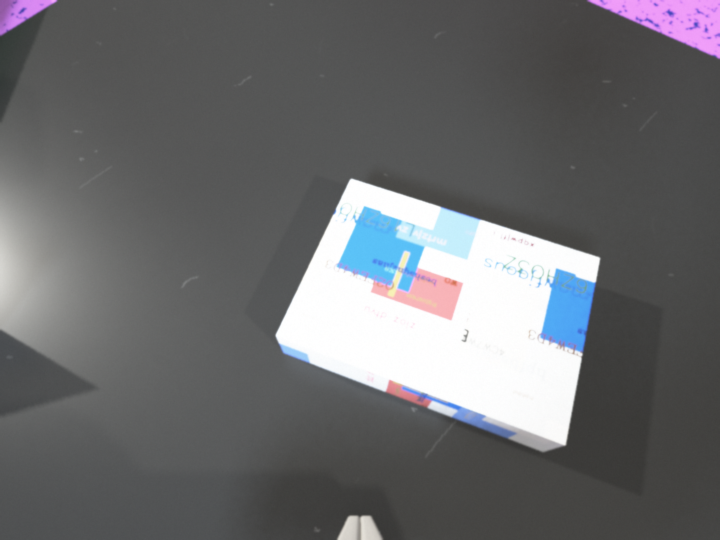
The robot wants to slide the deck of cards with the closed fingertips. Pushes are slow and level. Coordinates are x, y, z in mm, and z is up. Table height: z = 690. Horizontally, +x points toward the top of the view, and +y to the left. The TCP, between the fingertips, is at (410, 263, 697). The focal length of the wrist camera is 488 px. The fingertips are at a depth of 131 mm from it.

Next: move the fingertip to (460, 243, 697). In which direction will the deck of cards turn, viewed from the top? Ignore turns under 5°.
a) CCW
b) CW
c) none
c

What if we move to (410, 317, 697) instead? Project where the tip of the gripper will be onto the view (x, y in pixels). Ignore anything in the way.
(160, 533)

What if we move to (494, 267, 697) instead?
(350, 257)
